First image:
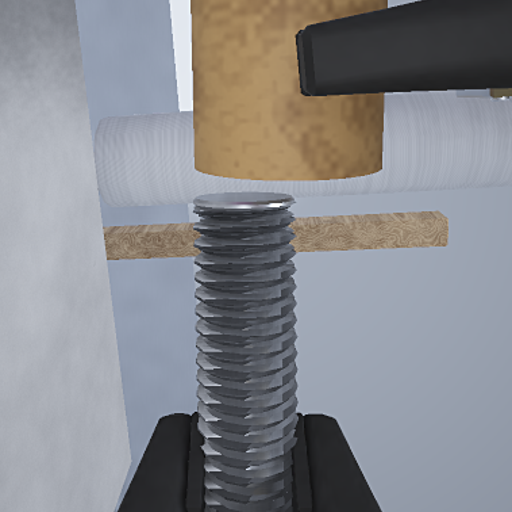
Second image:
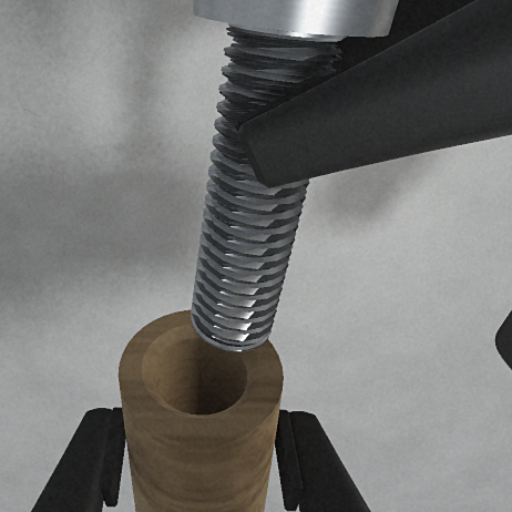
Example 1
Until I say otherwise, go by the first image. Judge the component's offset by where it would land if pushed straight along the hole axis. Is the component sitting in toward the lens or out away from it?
in

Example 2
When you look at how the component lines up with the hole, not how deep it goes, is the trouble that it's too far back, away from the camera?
No

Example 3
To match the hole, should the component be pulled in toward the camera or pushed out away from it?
Pushed out

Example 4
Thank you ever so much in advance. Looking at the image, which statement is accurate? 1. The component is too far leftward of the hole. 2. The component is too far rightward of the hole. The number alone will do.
1

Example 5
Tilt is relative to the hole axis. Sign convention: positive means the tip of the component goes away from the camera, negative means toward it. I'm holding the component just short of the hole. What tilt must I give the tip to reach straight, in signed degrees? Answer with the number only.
-6

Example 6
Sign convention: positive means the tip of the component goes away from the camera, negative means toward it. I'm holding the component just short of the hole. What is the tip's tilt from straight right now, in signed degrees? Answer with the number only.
6
